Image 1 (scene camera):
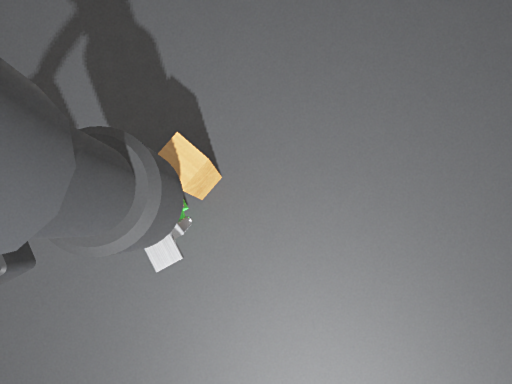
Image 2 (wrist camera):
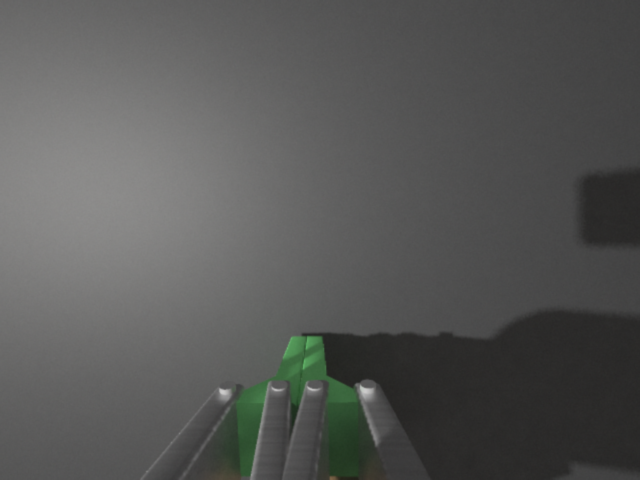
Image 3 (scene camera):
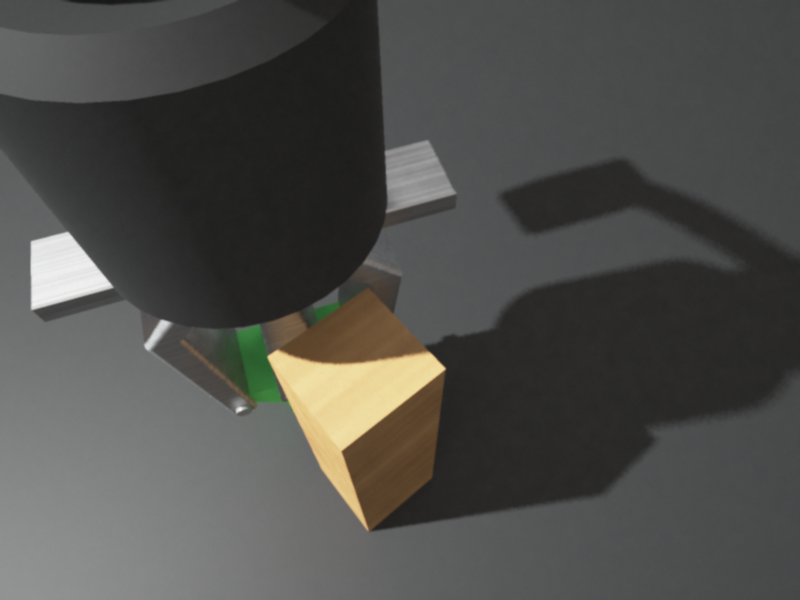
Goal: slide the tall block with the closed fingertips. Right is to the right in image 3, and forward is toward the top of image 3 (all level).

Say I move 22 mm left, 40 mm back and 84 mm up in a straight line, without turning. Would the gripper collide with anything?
Yes.
